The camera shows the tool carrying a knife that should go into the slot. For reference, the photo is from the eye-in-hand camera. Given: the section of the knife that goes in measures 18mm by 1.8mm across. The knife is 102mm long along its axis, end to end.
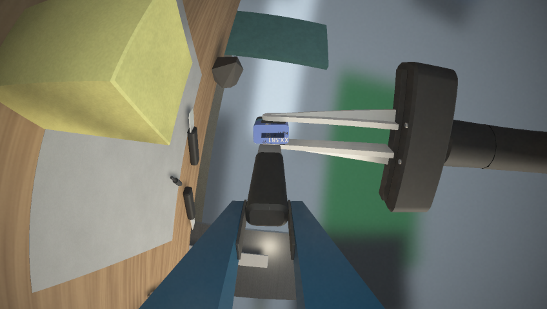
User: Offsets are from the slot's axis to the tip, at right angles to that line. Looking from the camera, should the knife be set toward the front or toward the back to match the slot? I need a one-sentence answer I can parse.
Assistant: It should be set toward the front.
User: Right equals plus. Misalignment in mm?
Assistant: -1.9 mm
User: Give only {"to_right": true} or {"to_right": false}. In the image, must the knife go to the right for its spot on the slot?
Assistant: {"to_right": true}
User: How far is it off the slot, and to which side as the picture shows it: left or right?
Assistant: 1.9 mm to the left
